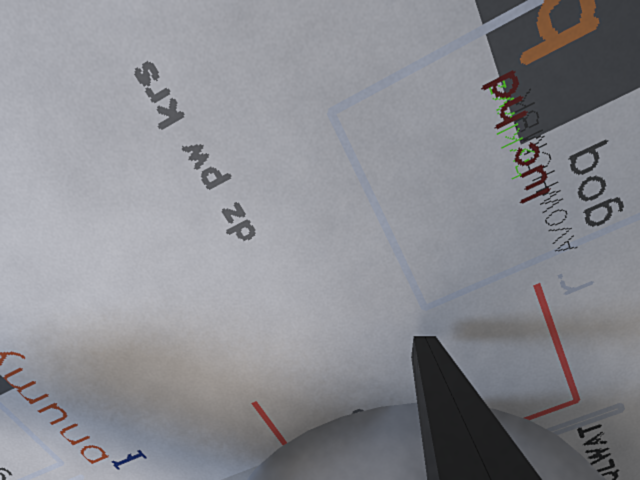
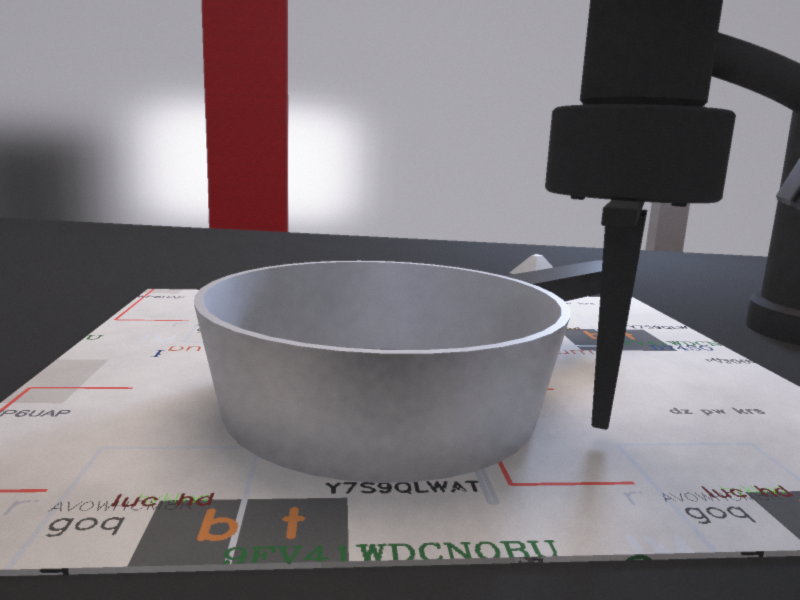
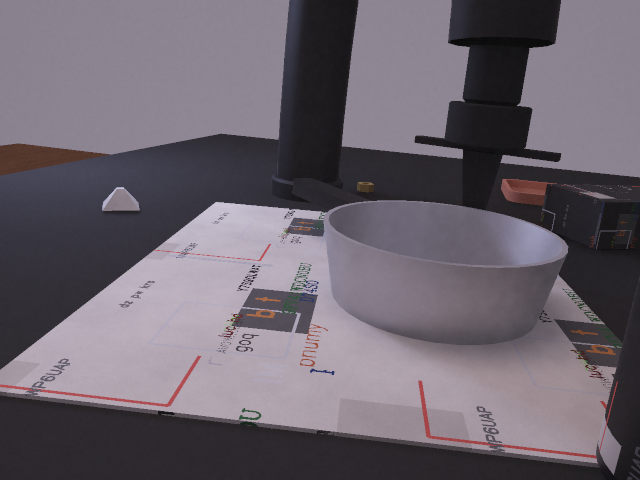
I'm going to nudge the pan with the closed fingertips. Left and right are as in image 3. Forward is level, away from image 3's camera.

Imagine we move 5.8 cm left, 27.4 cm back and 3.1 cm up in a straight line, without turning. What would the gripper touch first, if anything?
The pan
